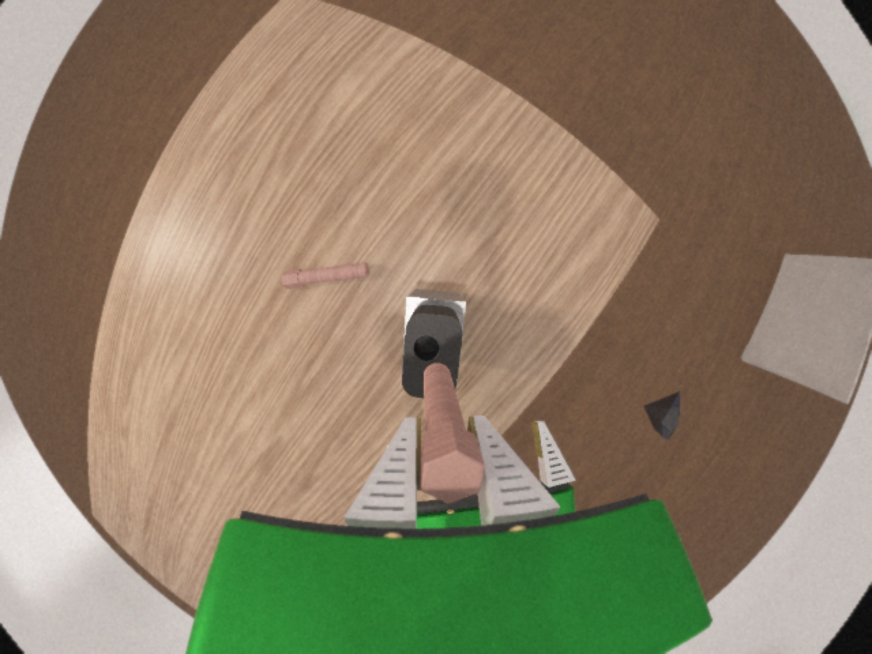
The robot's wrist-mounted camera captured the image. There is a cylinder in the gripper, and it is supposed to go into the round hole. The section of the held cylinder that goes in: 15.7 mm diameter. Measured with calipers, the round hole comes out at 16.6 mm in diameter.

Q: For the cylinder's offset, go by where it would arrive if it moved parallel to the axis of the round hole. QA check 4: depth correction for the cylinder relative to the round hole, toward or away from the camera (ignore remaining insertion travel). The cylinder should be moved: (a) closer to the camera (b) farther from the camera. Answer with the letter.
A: a
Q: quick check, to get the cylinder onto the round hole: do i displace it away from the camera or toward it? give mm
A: toward the camera, 7.8 mm
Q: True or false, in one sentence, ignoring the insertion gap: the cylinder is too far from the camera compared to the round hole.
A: True, it is too far from the camera.
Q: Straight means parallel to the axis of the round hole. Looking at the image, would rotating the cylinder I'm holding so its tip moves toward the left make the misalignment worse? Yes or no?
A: Yes
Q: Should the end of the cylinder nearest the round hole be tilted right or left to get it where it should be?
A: right
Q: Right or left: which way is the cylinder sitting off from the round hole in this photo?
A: right
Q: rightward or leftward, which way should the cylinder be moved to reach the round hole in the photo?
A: leftward
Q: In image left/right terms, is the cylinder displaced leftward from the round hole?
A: No
